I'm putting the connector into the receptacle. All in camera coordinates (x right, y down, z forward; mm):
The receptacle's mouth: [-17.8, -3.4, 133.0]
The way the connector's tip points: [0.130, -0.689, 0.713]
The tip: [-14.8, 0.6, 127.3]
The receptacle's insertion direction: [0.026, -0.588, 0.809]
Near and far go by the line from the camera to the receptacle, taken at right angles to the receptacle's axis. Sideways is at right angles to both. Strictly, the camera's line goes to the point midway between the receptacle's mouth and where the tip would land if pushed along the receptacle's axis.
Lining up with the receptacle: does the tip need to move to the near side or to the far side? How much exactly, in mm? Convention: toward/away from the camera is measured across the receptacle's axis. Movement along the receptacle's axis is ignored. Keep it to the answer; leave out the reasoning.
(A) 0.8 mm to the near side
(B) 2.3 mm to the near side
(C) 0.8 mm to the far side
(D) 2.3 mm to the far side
C
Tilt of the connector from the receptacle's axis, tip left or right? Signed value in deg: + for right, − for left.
4
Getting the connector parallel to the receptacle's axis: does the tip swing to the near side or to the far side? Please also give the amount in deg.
9° to the far side
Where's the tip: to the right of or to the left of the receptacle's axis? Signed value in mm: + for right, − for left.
3.1
